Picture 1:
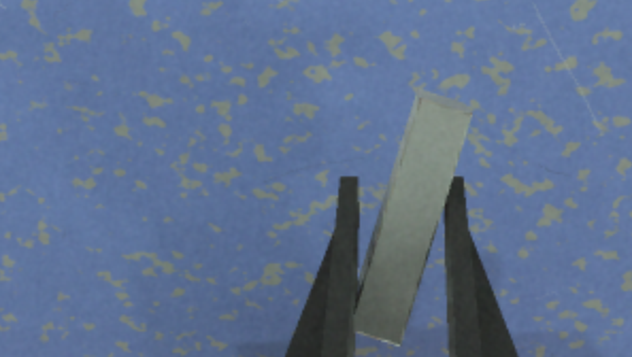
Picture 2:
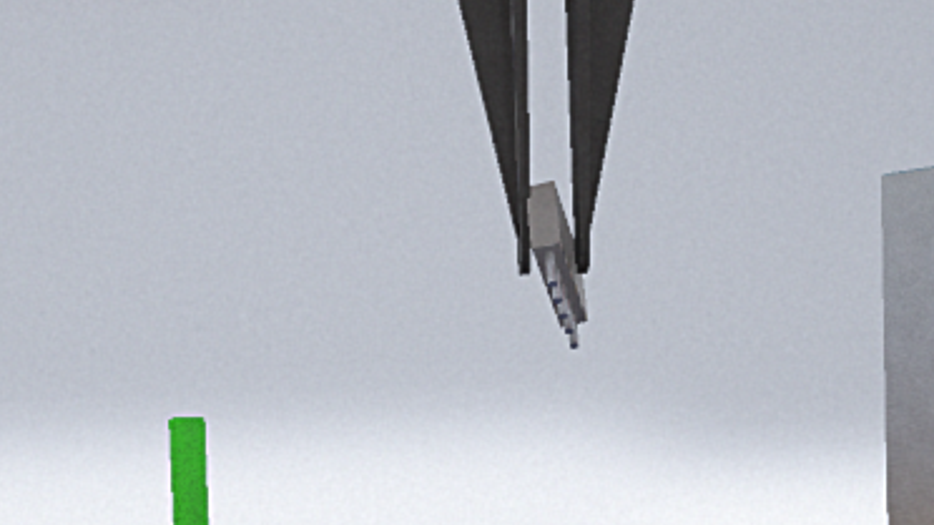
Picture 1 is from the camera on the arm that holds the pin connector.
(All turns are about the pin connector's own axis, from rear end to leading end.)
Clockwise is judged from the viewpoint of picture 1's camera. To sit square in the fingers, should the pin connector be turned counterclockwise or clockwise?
Counterclockwise
